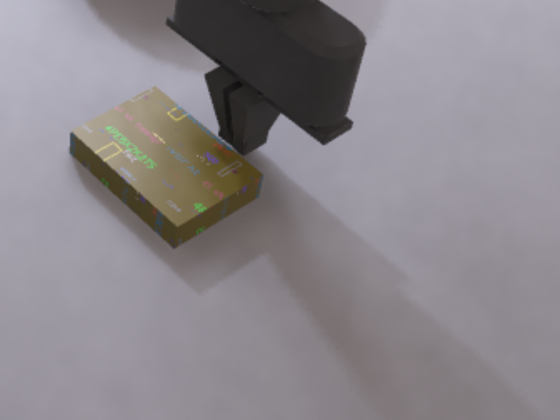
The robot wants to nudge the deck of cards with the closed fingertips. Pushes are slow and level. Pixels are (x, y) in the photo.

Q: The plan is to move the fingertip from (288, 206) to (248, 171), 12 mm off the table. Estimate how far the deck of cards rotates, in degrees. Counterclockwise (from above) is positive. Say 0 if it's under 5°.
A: 11
